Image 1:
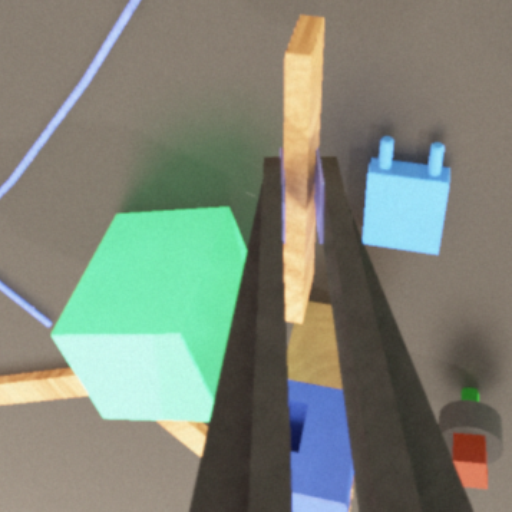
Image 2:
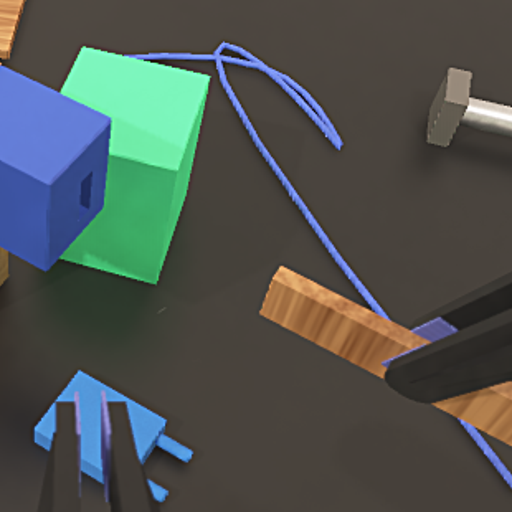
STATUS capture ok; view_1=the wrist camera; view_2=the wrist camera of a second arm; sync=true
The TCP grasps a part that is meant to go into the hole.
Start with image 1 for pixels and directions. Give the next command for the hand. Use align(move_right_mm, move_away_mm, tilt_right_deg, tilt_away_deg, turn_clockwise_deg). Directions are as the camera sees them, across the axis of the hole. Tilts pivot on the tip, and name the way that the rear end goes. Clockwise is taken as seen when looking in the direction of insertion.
align(0.0, 0.0, 0, 0, 0)

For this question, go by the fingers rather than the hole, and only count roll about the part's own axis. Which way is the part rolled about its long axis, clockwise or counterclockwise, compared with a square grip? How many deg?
Clockwise, 13 deg

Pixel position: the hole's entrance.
(294, 426)

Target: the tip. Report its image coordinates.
(297, 298)

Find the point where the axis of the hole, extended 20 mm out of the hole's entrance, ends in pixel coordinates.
(295, 388)

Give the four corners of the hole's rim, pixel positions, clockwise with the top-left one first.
(290, 400), (308, 403), (298, 453), (279, 449)

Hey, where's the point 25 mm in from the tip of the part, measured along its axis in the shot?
(299, 233)

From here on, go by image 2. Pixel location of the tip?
(269, 290)

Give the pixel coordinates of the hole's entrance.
(85, 196)

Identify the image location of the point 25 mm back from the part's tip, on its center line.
(352, 332)

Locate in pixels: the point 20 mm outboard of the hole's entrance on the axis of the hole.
(142, 225)

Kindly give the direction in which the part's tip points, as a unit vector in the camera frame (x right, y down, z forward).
[-0.83, -0.47, 0.30]

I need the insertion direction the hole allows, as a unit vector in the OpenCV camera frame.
[-0.83, -0.47, 0.30]

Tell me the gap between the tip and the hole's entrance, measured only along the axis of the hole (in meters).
0.0616 m

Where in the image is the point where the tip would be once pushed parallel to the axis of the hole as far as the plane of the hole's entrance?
(85, 196)

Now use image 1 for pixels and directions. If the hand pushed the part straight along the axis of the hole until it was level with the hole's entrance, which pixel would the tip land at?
(294, 426)

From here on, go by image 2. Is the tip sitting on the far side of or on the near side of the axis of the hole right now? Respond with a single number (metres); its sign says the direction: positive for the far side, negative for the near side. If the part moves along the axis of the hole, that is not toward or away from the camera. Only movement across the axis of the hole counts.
0.0000
